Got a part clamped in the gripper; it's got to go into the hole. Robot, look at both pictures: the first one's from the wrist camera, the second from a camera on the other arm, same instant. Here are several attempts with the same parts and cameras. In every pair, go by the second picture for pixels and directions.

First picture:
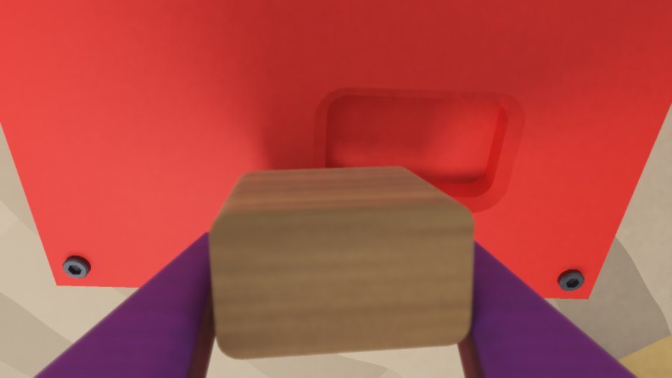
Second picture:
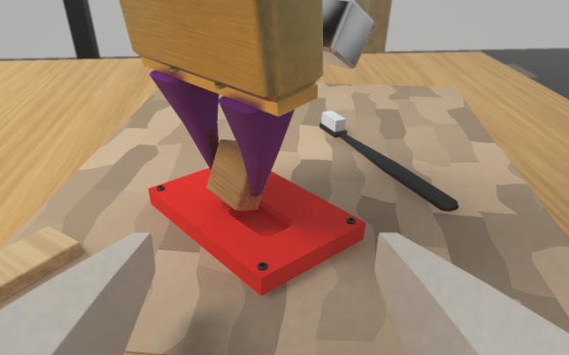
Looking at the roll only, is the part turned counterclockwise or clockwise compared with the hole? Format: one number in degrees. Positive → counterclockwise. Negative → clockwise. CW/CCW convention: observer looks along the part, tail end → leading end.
2
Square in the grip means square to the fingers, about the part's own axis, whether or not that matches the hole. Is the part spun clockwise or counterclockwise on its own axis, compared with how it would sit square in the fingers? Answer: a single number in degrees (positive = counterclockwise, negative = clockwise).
1
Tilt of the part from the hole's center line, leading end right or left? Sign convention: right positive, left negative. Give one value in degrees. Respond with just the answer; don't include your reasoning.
-19
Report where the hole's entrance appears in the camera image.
(260, 217)
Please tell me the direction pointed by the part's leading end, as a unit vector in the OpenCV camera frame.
[-0.31, 0.85, 0.43]

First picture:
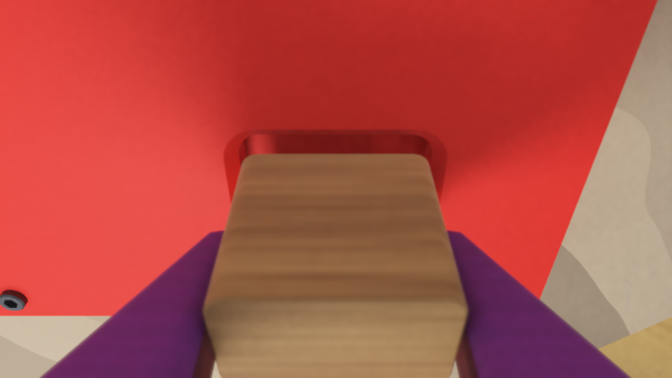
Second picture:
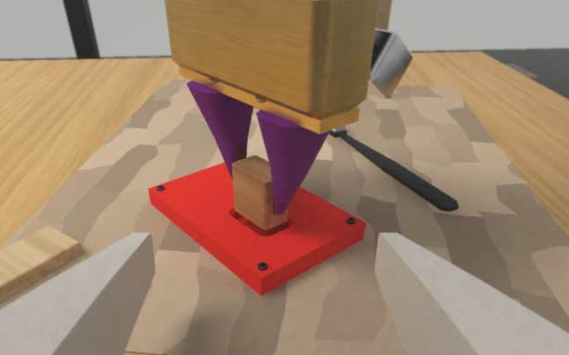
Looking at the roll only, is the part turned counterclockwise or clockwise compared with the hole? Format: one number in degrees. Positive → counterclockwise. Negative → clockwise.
0
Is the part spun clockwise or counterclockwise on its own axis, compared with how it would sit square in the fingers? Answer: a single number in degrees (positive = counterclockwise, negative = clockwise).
0
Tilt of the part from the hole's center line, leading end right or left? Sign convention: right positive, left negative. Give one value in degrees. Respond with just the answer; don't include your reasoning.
0
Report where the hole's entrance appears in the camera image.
(260, 217)
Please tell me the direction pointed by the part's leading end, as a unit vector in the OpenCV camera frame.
[0.01, 0.80, 0.60]

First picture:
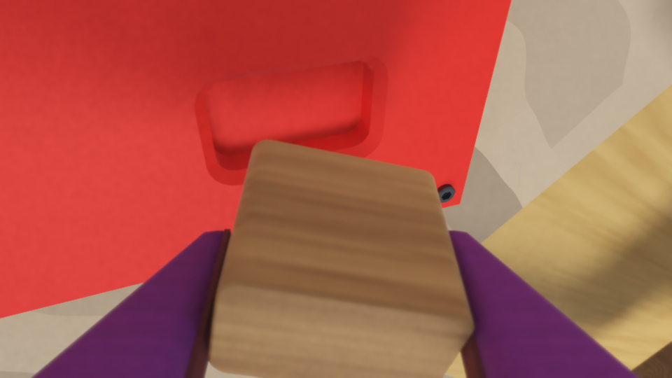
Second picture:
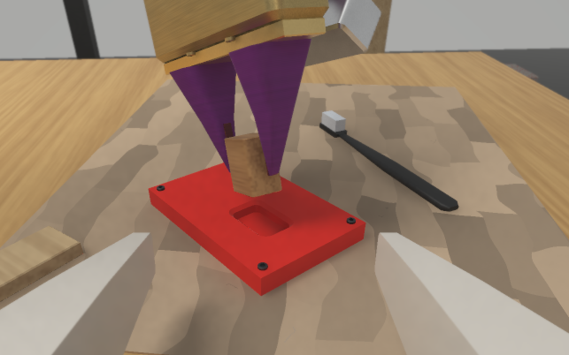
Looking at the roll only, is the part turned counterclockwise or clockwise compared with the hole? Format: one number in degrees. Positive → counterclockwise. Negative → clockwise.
-13
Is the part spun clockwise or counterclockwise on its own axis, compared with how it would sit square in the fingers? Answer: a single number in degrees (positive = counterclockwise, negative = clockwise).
-13
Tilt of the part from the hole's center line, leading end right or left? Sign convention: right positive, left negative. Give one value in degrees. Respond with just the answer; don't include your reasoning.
8
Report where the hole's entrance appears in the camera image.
(260, 217)
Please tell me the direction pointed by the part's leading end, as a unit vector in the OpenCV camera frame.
[0.16, 0.93, 0.32]

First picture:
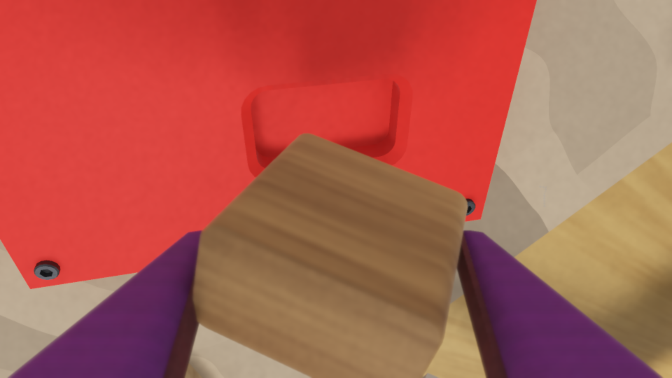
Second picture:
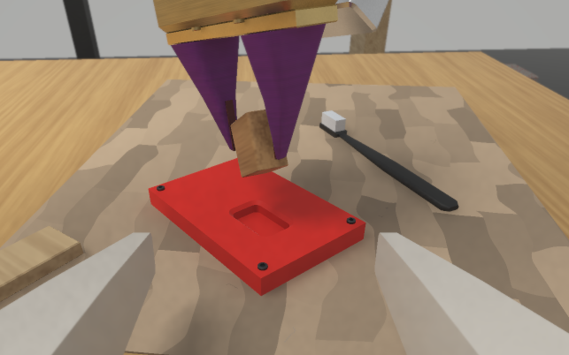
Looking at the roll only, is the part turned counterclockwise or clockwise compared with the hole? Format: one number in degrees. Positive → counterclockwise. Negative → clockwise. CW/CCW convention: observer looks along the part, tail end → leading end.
-15
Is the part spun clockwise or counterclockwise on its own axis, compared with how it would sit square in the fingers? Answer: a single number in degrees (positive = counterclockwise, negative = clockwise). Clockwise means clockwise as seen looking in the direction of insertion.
-15
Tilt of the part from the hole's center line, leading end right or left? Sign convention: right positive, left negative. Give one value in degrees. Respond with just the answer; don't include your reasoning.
11
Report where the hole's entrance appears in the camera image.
(260, 217)
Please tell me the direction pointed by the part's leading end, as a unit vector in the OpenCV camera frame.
[0.21, 0.97, 0.11]

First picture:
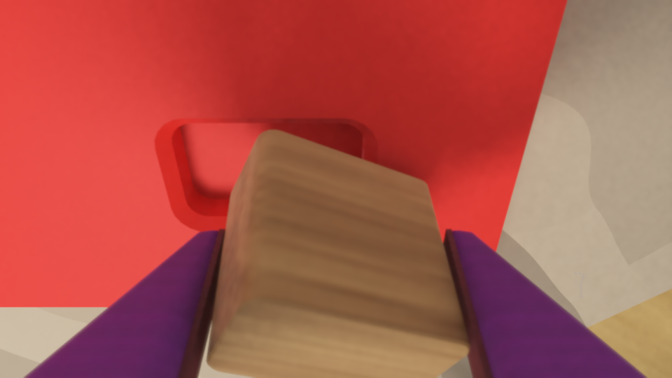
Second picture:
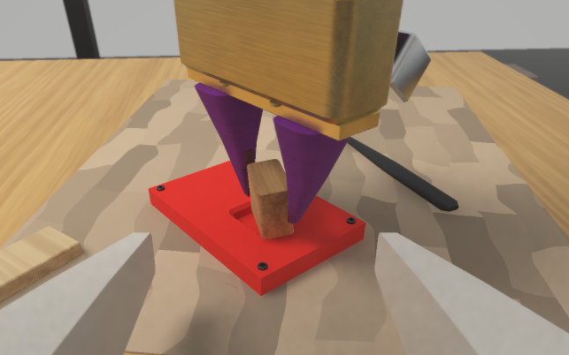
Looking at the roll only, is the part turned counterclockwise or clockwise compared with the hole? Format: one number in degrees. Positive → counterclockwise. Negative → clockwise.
-26
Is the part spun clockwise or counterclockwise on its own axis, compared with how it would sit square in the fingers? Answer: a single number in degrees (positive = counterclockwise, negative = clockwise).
-26
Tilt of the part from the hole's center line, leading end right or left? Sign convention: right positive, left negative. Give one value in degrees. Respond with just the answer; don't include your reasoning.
3
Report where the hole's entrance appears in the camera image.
(260, 217)
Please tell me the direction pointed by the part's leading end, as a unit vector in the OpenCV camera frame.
[0.07, 0.73, 0.68]

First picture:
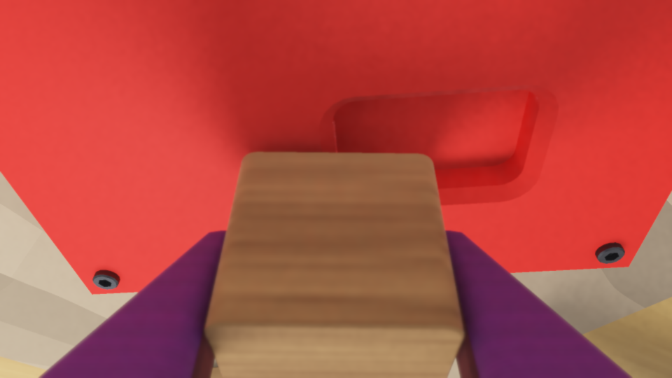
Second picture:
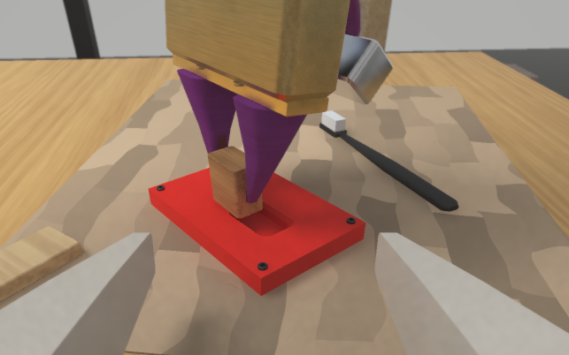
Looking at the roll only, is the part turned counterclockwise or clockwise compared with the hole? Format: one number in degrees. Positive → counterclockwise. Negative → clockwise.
-4
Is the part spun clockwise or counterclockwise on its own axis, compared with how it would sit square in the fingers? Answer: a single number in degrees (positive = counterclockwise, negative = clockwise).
0
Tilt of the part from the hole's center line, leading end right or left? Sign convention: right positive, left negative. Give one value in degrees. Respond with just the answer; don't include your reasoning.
3
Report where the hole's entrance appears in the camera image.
(260, 217)
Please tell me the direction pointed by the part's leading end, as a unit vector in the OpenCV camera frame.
[0.05, 0.80, 0.60]
